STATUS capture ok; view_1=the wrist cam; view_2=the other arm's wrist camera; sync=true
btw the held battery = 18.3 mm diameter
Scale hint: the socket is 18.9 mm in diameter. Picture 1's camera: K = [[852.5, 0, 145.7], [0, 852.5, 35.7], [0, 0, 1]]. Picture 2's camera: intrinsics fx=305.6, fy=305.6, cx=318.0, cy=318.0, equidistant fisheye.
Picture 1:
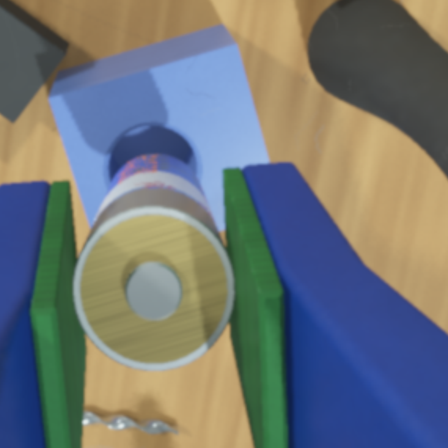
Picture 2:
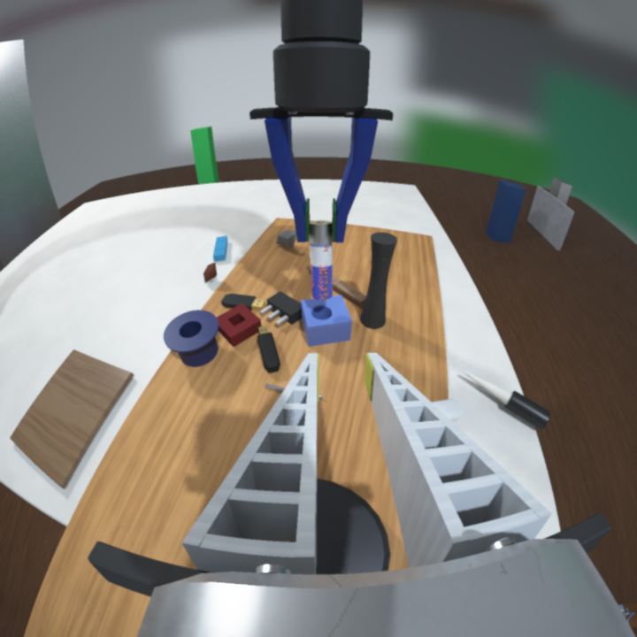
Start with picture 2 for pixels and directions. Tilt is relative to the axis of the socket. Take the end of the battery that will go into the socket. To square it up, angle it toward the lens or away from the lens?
Away from the lens

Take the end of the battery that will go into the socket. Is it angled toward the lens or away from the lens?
Toward the lens

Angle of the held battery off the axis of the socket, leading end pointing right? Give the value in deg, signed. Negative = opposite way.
1
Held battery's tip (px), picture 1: (155, 202)
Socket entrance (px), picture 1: (152, 170)
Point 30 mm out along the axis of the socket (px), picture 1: (158, 227)
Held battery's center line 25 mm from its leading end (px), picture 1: (155, 226)
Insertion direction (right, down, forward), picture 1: [-0.02, -0.18, 0.98]
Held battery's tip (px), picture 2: (322, 295)
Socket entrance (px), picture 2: (322, 312)
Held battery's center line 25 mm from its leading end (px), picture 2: (321, 268)
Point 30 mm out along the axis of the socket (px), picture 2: (322, 285)
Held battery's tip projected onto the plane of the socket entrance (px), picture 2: (322, 311)
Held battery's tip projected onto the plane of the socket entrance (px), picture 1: (152, 169)
